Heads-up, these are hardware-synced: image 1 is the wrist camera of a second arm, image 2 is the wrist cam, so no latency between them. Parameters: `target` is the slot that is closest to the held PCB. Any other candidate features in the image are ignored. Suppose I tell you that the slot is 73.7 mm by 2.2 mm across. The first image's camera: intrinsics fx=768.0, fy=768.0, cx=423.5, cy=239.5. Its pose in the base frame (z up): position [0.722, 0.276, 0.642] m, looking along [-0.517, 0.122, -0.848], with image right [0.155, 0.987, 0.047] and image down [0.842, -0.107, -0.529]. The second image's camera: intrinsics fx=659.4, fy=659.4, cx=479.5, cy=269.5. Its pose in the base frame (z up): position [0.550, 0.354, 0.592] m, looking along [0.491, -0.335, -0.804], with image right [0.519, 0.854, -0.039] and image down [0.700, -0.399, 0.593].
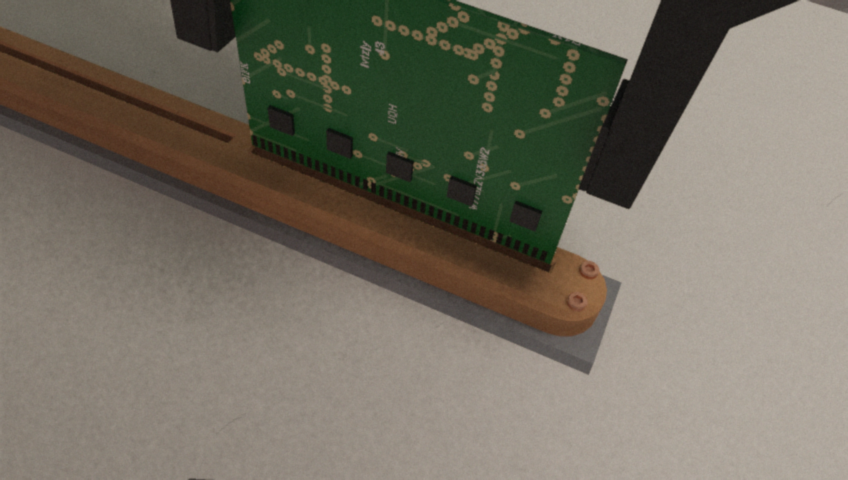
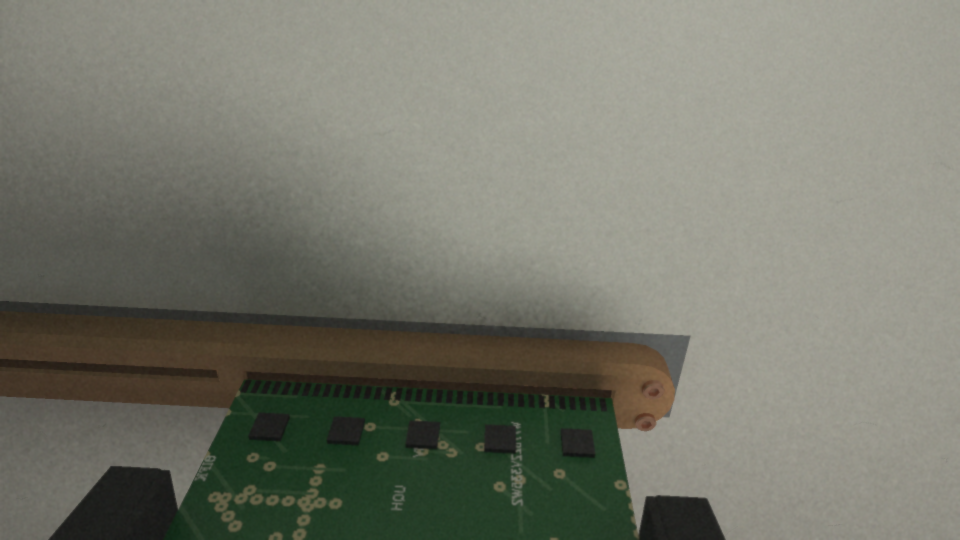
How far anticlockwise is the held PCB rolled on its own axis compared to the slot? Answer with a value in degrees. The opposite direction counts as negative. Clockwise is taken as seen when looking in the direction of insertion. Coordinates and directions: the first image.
0

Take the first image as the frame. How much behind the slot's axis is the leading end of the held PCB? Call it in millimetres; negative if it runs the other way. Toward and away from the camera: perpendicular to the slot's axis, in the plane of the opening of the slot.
0.2
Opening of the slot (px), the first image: (396, 205)
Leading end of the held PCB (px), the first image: (396, 200)
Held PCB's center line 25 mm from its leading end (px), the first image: (403, 120)
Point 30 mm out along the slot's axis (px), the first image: (403, 108)
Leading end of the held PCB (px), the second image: (427, 391)
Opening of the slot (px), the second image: (428, 386)
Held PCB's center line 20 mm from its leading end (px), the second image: (415, 470)
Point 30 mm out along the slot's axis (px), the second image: (409, 512)
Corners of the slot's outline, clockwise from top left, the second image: (249, 373), (607, 391), (606, 400), (251, 381)
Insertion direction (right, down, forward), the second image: [0.04, -0.53, 0.85]
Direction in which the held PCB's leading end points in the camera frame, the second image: [0.04, -0.53, 0.85]
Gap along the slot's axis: 1.4 mm
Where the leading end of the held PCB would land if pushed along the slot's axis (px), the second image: (428, 386)
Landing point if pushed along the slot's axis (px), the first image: (396, 204)
